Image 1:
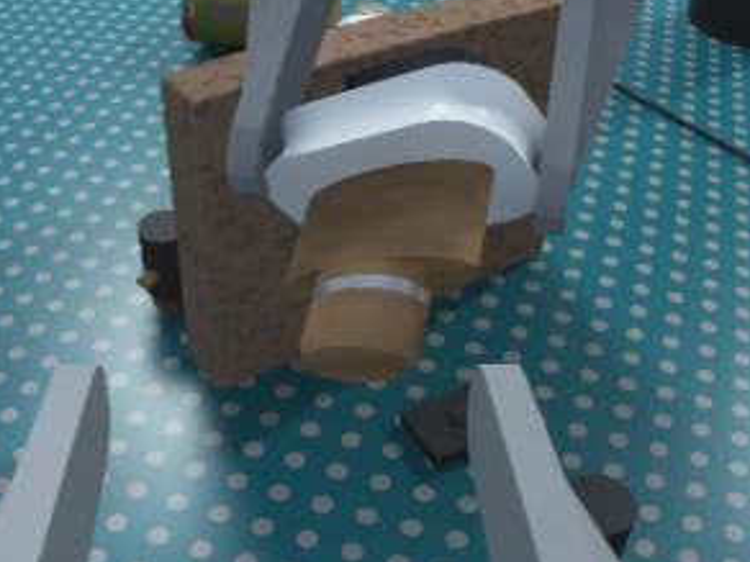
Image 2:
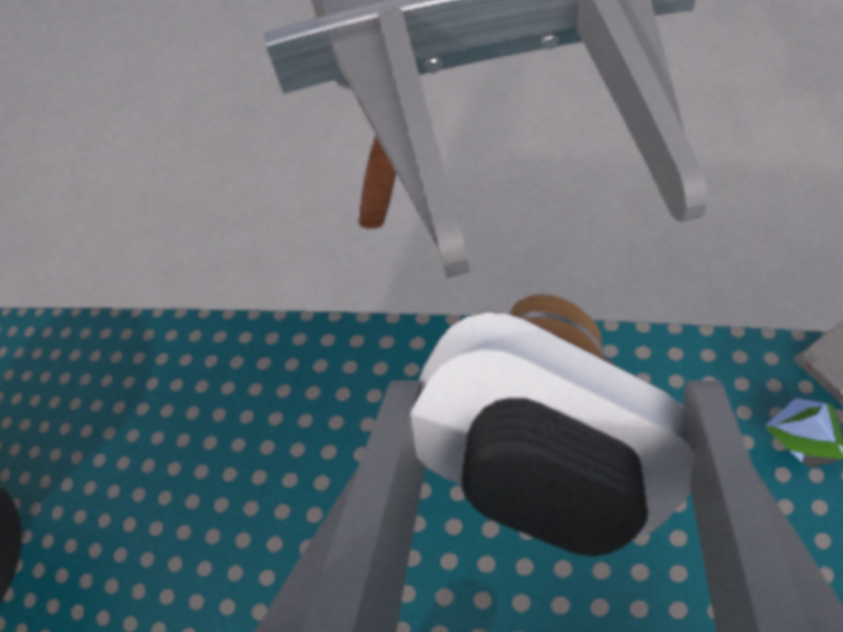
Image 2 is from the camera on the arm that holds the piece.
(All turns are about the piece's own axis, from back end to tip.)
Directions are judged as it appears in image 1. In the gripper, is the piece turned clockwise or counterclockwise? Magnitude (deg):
30.6° counterclockwise

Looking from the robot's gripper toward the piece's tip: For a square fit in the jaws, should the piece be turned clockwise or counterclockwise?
counterclockwise

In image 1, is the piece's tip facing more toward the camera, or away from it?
toward
